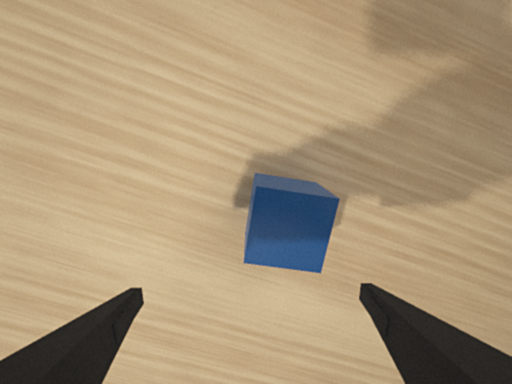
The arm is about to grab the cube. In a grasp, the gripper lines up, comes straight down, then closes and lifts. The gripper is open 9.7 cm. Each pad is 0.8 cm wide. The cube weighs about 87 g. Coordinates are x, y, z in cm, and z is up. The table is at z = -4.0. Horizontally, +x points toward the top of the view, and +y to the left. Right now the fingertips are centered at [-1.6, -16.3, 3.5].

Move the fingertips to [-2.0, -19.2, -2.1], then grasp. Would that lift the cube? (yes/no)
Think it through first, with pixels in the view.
Open fingertips: [223, 244] and [362, 242]
Their height above the table: 1.9 cm
Way in: clear.
The fingers overlap it by 2.7 cm from their tips.
Width at the pads: 4.5 cm
Once gripped, the pads press on it head-on.
Weight: about 87 g
Center of mass: [284, 217], 2.1 cm horizontally from the middle of where it's gripped
The pads can hold that.
Answer: yes
